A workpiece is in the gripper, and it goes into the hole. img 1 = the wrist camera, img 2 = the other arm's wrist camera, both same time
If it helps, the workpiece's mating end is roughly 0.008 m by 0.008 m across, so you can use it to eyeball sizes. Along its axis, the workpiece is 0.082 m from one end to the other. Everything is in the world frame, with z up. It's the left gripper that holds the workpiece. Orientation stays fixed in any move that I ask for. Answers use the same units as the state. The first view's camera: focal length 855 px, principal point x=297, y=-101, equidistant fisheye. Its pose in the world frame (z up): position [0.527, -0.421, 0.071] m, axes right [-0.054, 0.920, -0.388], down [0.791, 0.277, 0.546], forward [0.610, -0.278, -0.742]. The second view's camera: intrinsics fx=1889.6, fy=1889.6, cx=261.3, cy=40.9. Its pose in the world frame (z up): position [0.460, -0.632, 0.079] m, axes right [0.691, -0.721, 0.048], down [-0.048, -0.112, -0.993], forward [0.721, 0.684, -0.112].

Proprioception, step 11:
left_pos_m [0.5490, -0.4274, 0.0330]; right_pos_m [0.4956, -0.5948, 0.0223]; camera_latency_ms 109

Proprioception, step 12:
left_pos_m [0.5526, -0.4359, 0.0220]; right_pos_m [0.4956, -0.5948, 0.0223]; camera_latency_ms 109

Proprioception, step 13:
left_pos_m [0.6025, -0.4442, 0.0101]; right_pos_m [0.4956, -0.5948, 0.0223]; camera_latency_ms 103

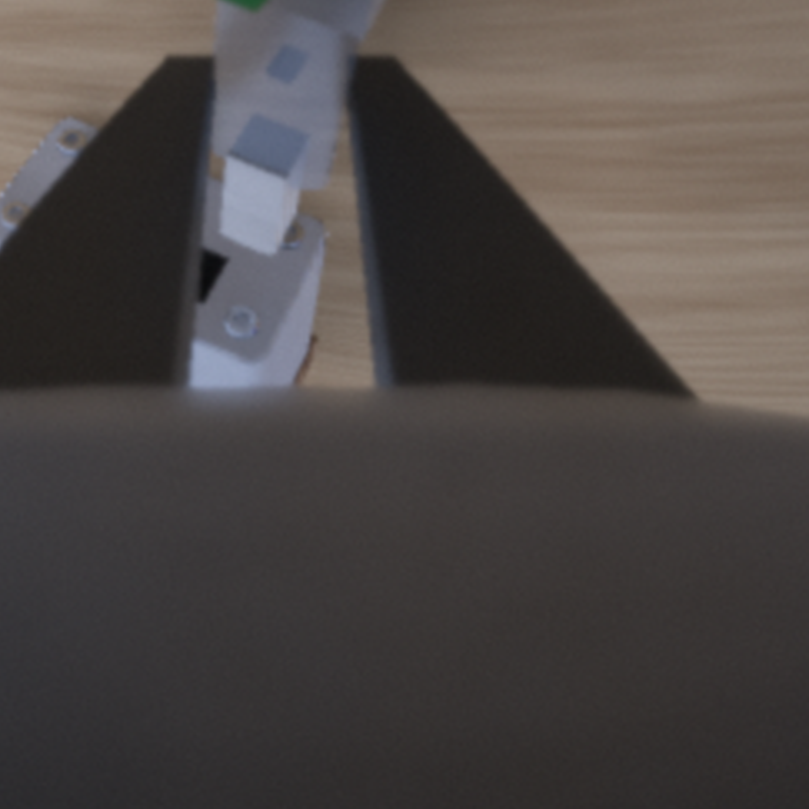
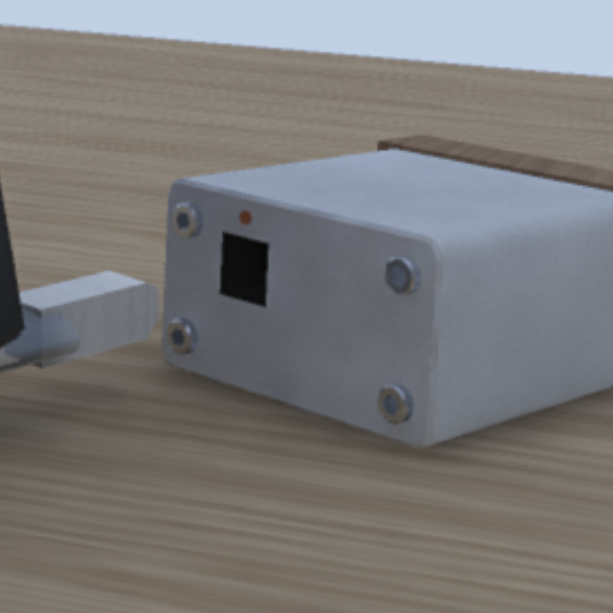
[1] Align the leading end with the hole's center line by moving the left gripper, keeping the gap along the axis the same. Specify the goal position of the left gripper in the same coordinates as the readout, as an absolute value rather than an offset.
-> [0.6025, -0.4529, 0.0148]
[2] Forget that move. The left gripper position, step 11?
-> [0.5490, -0.4274, 0.0330]
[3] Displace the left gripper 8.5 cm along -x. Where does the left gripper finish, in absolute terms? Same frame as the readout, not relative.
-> [0.5175, -0.4442, 0.0101]
